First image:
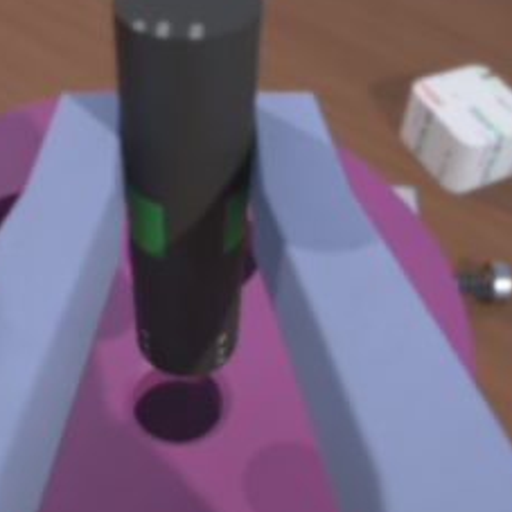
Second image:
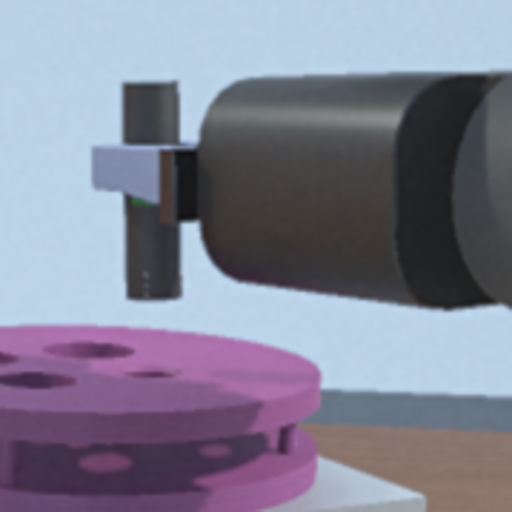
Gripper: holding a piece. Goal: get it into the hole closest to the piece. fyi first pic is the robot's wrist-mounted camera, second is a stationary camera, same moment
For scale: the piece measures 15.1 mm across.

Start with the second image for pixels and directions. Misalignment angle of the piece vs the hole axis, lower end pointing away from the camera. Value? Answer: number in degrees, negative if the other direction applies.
-1
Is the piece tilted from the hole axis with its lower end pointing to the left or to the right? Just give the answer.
Right
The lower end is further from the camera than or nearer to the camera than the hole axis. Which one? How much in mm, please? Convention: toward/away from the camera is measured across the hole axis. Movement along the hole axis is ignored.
Further, 0.6 mm
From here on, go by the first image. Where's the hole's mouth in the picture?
[177, 397]
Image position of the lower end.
[187, 334]
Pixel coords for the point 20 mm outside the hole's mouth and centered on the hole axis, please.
[179, 332]
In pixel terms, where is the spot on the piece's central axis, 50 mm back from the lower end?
[187, 49]
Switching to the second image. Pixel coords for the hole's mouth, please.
[148, 371]
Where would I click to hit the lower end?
[154, 298]
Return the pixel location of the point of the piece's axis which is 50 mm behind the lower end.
[150, 105]
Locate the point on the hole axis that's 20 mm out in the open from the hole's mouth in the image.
[150, 296]
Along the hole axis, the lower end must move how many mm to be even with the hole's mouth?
19.6 mm
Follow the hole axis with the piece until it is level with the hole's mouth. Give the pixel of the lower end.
[151, 371]
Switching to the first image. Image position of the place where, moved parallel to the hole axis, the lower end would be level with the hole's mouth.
[183, 397]
